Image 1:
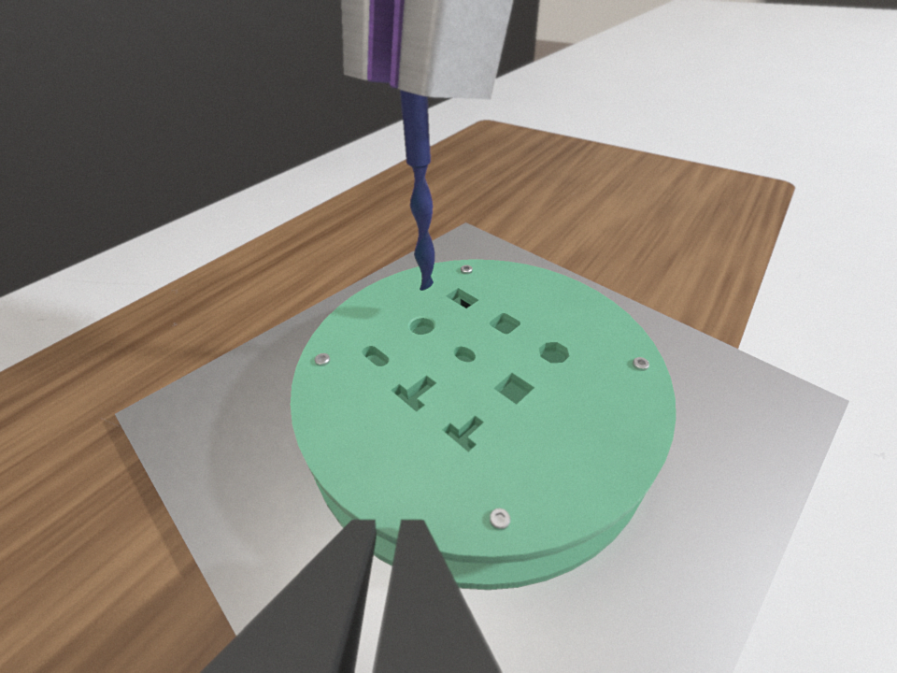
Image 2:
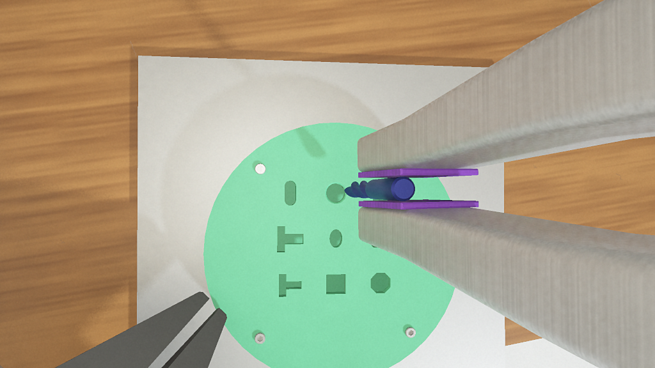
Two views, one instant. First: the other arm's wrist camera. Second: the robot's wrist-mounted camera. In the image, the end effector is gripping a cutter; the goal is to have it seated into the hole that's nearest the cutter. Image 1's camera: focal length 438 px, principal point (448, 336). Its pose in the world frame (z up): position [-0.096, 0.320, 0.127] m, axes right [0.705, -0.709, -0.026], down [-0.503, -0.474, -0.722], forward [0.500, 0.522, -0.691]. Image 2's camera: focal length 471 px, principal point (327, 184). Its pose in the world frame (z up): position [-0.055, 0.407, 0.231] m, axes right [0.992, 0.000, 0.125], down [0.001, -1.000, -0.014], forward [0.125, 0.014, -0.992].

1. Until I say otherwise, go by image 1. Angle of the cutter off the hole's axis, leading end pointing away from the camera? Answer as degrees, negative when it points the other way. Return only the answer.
0
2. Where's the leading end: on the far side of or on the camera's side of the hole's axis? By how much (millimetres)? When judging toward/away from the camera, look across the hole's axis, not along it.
far side, 4 mm
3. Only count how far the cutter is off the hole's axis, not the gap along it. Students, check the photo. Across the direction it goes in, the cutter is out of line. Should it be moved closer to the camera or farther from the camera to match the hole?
Closer
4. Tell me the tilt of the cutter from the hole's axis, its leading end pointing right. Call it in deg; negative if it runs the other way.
0
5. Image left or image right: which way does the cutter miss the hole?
Image right
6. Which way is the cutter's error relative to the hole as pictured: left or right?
Right
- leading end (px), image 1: (426, 285)
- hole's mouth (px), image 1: (421, 325)
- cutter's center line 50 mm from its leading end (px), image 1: (415, 121)
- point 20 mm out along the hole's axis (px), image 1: (417, 276)
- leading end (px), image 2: (351, 189)
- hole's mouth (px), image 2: (335, 193)
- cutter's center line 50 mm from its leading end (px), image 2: (382, 189)
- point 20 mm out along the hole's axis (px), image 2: (343, 193)
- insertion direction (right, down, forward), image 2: [-0.13, 0.01, 0.99]
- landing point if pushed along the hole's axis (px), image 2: (346, 189)
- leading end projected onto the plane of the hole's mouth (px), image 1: (428, 316)
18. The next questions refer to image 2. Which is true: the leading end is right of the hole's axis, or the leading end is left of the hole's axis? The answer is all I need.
right
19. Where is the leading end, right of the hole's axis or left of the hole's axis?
right
